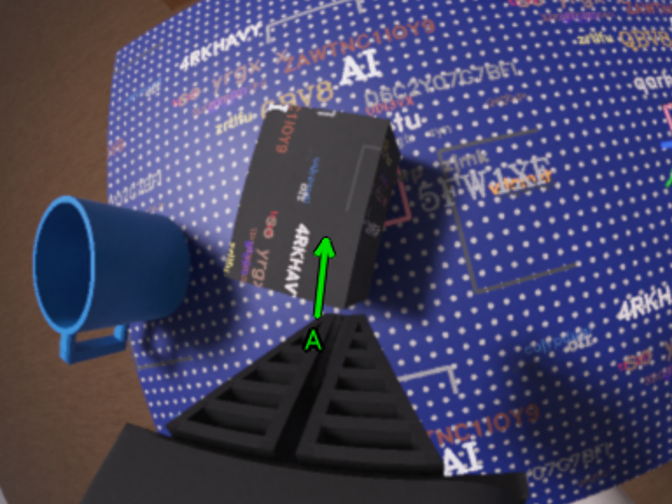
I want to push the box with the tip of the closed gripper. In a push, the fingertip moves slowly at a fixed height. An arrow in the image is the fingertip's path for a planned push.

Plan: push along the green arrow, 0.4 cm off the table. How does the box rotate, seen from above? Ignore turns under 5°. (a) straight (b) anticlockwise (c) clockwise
a
